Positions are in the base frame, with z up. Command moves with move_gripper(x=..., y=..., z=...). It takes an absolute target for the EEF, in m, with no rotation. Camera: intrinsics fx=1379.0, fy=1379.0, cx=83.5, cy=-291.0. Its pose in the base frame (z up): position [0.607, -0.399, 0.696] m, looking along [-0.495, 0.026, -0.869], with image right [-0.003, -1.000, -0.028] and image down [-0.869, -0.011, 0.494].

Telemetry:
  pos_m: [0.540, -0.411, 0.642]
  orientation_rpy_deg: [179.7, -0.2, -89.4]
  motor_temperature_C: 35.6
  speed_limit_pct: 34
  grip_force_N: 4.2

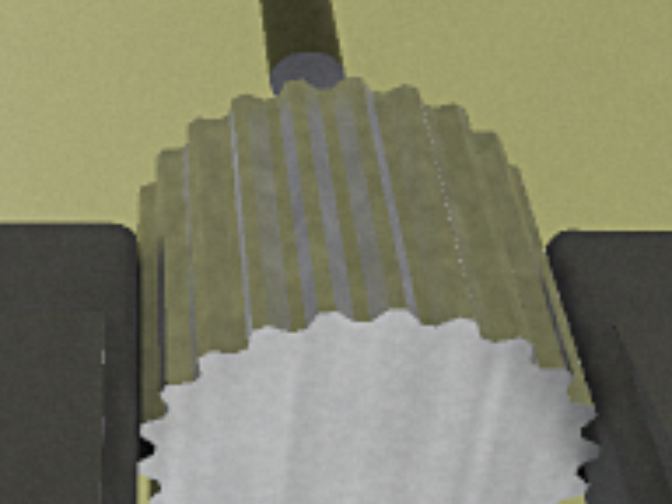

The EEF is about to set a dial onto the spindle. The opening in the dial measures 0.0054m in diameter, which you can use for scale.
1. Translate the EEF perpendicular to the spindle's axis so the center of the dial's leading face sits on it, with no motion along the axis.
move_gripper(x=0.540, y=-0.411, z=0.642)
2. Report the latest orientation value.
[179.7, -0.2, -89.4]
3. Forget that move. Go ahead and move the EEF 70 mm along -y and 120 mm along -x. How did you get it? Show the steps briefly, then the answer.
Now at [0.540, -0.411, 0.642]
Move by [-0.120, -0.070, 0.000]
x: 0.540 - 0.120 = 0.420
y: -0.411 - 0.070 = -0.481
z: 0.642 + 0.000 = 0.642
Answer: move_gripper(x=0.420, y=-0.481, z=0.642)
